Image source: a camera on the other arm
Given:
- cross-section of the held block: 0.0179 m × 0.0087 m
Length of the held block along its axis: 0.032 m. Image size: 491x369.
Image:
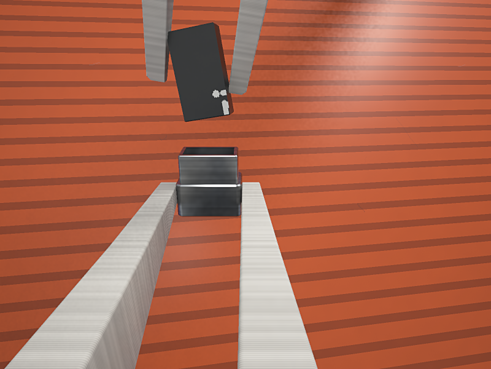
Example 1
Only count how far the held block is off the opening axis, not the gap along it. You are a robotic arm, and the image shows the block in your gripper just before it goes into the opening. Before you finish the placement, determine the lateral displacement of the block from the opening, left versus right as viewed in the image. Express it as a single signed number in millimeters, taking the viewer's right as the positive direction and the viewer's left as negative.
+0.7 mm
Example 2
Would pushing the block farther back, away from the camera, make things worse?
Yes
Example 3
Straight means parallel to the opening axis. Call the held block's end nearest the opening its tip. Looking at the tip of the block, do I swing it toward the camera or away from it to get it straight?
Away
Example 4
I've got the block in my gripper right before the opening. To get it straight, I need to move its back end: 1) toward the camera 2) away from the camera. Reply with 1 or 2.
1
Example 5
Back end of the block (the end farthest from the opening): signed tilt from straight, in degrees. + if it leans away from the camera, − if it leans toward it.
6°
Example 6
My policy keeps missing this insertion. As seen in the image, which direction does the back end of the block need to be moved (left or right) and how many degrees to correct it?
Right, 9 degrees
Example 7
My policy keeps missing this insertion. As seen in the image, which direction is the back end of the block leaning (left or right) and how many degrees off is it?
Left, 9 degrees
